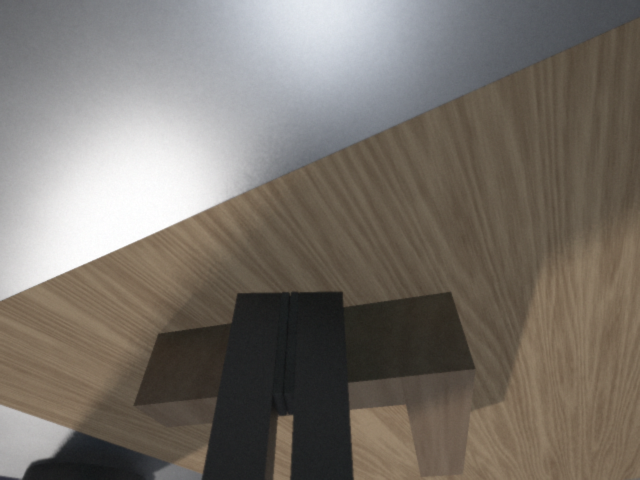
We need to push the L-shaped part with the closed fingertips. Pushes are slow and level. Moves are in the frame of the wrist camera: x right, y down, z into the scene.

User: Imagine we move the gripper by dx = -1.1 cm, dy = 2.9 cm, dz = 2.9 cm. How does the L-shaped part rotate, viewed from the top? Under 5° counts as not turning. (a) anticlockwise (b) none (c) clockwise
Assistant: a
